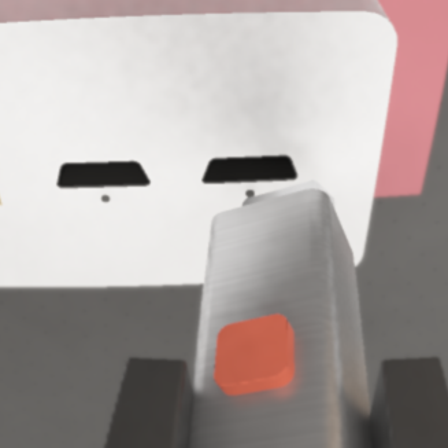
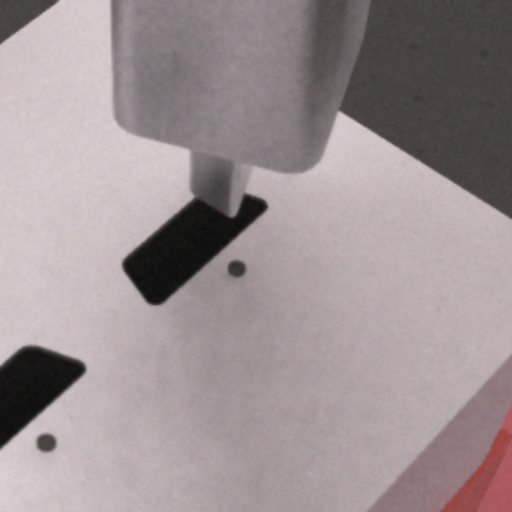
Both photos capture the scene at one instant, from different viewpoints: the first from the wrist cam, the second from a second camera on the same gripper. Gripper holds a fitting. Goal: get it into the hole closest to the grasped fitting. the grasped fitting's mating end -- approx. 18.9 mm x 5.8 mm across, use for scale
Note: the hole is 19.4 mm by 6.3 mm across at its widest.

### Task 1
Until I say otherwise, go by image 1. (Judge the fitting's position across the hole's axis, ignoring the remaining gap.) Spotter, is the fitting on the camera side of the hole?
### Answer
No
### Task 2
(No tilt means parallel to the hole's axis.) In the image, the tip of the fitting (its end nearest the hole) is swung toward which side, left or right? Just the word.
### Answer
right
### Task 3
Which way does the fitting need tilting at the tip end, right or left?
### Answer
Left
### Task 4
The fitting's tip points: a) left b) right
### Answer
b
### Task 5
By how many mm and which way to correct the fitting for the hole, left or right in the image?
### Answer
5.7 mm left
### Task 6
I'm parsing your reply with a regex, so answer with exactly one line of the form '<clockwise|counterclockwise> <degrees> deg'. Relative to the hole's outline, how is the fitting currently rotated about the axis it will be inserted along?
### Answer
counterclockwise 22 deg
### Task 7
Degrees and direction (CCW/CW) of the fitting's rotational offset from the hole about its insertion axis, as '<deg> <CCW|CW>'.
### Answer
22 CCW
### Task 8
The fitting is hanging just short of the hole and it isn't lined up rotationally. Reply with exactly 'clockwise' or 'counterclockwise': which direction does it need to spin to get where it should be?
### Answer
clockwise
